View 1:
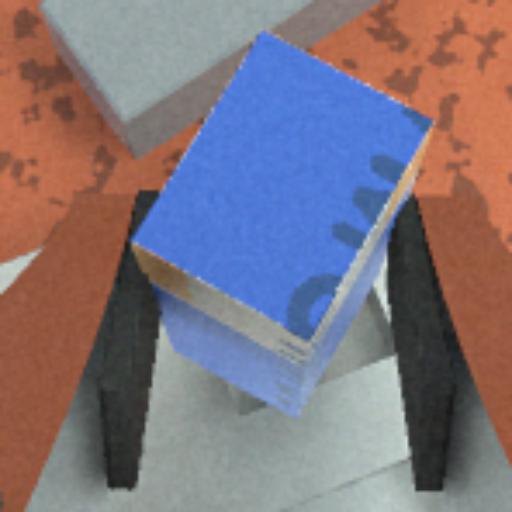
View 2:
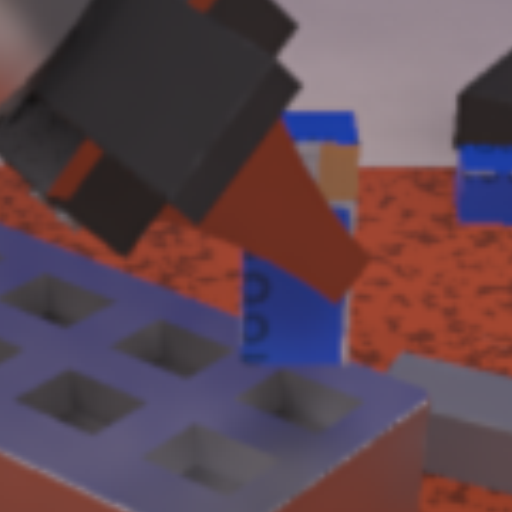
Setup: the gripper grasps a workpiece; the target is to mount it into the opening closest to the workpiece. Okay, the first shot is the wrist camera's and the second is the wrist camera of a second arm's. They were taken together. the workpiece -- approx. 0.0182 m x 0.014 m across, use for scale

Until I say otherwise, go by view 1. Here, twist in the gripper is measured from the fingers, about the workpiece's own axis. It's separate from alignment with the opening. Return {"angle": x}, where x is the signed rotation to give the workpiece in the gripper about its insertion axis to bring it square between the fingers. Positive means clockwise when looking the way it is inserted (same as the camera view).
{"angle": -29.3}

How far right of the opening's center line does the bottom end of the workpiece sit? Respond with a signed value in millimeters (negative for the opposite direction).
-1.9

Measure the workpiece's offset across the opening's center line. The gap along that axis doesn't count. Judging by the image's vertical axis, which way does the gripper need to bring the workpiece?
Up

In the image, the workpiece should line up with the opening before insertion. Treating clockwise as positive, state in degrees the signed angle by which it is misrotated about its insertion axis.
-38.5°

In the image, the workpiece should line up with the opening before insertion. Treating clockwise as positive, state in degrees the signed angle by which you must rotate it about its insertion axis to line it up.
+38.5°
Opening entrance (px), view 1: (296, 322)
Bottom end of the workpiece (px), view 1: (280, 307)
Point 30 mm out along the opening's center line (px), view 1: (303, 246)
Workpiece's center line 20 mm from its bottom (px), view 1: (282, 254)
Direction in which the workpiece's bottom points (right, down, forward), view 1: [-0.01, 0.21, 0.98]
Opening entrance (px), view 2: (299, 400)
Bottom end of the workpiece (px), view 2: (292, 345)
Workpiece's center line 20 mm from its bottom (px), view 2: (297, 238)
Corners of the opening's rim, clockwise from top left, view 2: (233, 398), (282, 367), (366, 401), (318, 434)
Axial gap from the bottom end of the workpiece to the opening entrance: 10.3 mm
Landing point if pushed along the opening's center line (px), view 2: (290, 396)
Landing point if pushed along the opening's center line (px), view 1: (279, 328)
